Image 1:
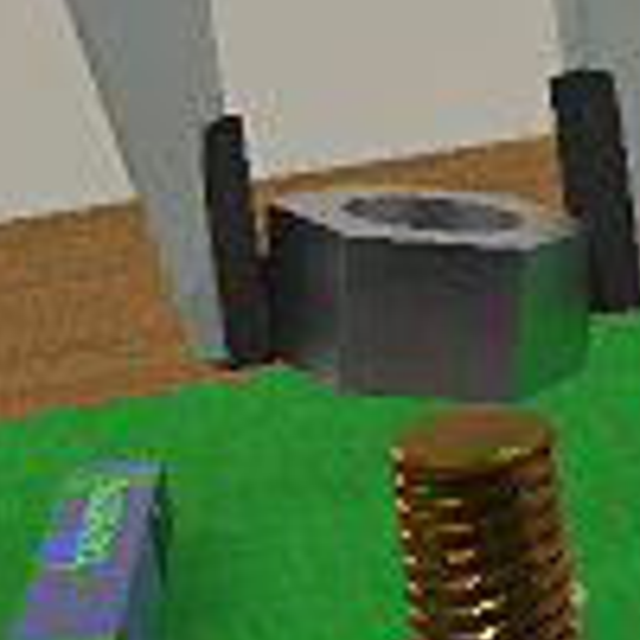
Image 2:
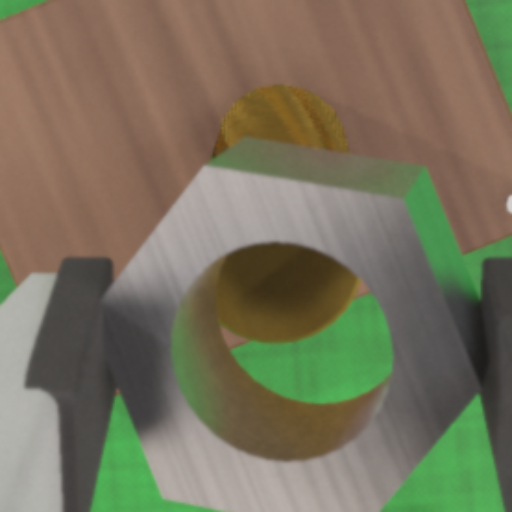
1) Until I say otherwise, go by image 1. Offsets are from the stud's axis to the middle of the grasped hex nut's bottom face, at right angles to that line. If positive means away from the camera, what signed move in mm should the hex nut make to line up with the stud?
-3.0 mm
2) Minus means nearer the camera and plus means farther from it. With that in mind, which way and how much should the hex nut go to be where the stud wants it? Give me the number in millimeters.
-3.0 mm
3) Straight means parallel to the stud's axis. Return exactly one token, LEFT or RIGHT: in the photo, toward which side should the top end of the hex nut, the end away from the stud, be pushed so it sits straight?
LEFT
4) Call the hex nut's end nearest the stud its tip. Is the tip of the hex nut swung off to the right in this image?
No.
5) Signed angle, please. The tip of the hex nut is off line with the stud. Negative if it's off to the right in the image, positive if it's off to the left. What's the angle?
11°
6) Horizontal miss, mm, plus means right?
-5.3 mm
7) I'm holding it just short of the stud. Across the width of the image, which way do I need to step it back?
To the right.
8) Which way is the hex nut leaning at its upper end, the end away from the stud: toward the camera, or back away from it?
Back away from it
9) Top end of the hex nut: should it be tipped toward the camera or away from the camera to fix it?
toward
